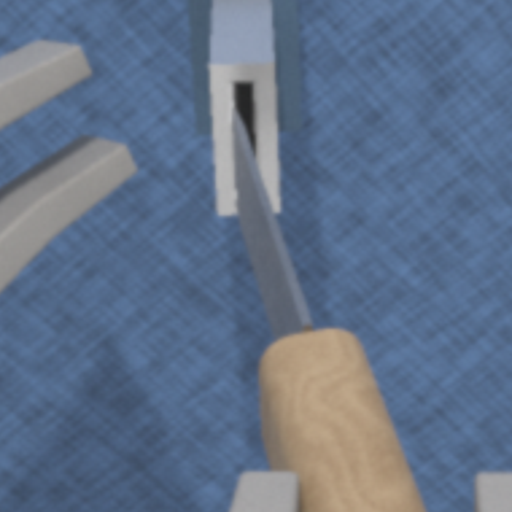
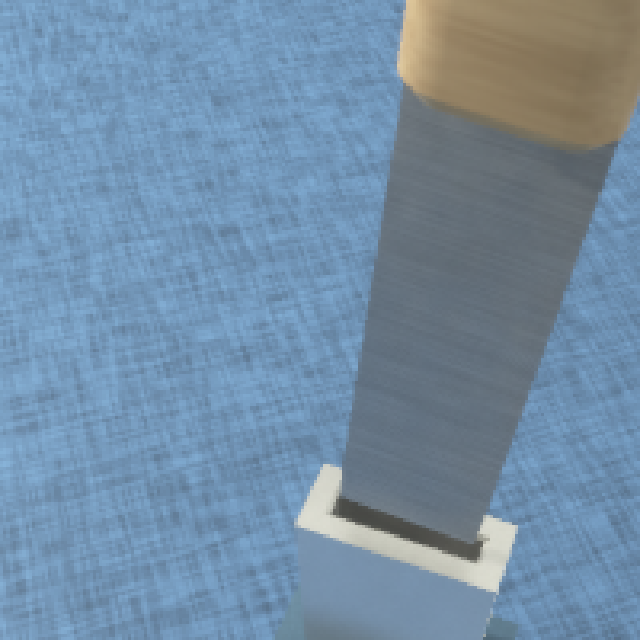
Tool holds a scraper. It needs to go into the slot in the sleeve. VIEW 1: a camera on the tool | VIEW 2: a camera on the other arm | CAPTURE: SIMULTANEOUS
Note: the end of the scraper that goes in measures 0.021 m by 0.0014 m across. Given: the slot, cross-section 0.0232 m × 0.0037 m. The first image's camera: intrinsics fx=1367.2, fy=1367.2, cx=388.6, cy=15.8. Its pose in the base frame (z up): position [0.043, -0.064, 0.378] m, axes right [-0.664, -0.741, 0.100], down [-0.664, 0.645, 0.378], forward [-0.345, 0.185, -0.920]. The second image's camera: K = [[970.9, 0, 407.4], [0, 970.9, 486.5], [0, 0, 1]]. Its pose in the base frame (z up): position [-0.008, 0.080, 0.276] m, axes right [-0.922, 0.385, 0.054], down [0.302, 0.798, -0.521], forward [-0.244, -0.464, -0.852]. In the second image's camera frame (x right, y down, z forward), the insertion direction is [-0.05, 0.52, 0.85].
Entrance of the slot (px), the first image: (245, 140)
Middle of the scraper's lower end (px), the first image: (235, 156)
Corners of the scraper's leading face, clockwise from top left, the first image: (231, 107), (235, 107), (239, 203), (235, 203)
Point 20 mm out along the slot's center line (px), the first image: (246, 194)
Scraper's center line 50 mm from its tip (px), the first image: (289, 323)
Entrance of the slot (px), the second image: (407, 525)
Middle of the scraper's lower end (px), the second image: (407, 518)
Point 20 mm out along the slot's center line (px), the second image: (415, 451)
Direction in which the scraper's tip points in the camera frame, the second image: [-0.15, 0.63, 0.76]
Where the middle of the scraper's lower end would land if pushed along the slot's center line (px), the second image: (405, 536)
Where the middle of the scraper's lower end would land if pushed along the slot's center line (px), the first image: (235, 142)

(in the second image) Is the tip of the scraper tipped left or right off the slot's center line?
Left

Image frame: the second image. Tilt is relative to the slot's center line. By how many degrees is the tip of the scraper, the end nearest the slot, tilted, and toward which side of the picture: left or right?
5° to the left

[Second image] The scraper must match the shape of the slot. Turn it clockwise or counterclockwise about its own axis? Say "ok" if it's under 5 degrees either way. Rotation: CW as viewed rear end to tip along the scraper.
ok

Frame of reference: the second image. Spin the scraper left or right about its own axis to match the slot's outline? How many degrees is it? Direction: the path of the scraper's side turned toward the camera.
0 degrees

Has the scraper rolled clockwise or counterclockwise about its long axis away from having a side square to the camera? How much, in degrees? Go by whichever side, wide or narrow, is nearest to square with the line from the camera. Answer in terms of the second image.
Clockwise, 7 degrees

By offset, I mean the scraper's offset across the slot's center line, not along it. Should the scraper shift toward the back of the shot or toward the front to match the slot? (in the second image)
Toward the back

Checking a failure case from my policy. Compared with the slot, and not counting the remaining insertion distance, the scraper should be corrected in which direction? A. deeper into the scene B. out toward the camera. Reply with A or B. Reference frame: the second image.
A

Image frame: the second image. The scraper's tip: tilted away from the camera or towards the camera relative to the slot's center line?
Towards

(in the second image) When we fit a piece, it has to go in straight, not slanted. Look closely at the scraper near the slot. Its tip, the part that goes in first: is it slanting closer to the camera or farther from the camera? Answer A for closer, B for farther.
A

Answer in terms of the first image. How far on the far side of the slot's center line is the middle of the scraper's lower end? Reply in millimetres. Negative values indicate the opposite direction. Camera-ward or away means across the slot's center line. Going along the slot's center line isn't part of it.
0
